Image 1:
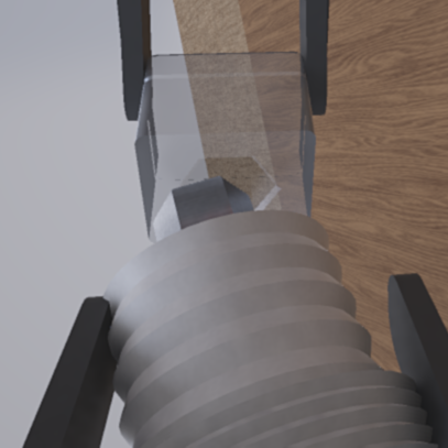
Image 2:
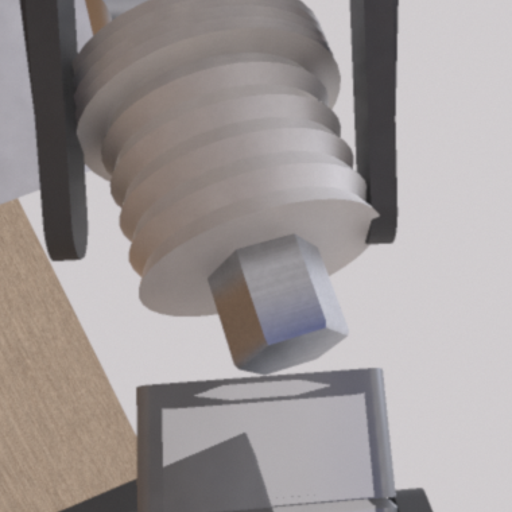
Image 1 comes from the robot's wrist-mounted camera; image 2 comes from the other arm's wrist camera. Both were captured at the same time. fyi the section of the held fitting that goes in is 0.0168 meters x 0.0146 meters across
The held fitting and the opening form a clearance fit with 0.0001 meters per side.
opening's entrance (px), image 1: [228, 190]
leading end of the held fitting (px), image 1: [200, 205]
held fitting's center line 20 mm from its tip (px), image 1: [230, 312]
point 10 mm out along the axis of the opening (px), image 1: [228, 235]
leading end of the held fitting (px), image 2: [294, 352]
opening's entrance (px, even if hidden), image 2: [262, 390]
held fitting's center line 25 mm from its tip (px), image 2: [241, 199]
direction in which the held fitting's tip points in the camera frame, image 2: [0.33, 0.85, -0.40]
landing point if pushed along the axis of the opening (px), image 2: [296, 386]
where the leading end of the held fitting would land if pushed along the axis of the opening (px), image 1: [201, 185]
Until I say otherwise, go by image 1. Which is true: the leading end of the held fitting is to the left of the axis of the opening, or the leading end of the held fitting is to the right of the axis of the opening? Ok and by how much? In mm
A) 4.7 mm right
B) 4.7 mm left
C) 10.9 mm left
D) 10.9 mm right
B
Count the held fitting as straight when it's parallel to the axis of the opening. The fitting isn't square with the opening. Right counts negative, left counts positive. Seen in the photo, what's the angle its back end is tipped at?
-15°
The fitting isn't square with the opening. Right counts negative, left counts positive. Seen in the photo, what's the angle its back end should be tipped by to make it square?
15°
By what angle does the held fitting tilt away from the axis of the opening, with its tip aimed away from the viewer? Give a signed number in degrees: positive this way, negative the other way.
-6
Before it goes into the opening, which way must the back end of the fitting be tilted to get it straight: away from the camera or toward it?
The back end must be tilted 6° toward the camera.
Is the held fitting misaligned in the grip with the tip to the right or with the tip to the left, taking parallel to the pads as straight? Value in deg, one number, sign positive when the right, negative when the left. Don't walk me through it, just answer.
-14
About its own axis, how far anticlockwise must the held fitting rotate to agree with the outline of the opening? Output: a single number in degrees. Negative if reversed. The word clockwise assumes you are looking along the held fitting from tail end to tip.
-4
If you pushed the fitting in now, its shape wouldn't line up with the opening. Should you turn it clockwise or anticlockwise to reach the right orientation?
Turn it clockwise.
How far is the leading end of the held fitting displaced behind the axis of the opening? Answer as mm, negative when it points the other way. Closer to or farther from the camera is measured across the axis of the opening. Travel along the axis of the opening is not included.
-1.3
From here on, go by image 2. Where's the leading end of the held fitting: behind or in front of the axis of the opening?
in front
